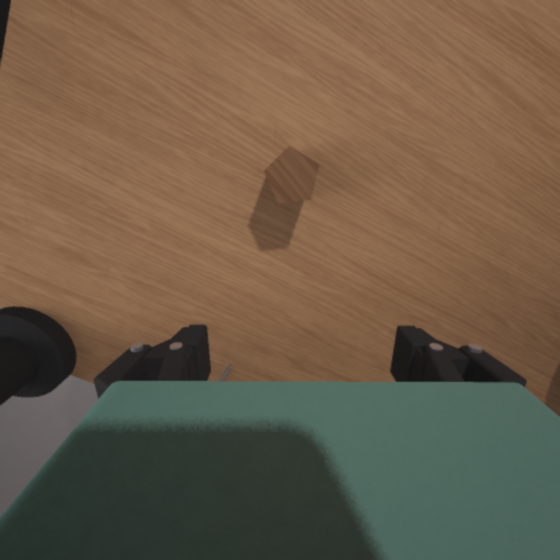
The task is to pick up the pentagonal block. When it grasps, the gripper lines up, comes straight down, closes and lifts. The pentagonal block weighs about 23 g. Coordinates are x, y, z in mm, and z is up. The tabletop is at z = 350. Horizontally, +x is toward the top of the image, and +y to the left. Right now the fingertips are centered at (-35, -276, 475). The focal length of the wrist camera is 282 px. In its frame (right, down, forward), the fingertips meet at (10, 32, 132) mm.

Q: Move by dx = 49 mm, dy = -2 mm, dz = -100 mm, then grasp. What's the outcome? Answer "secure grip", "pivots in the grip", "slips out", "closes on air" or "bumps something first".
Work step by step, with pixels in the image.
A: Open fingertips: (239, 216) and (354, 217)
Their height above the table: 24 mm
Way in: clear.
The fingers overlap it by 19 mm from their tips.
They meet a corner or a slope.
That's too steep for friction to hold.
Answer: slips out

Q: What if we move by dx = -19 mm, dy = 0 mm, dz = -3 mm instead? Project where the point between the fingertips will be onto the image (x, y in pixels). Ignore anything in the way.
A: (299, 378)

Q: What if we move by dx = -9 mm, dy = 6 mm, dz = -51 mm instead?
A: (285, 317)
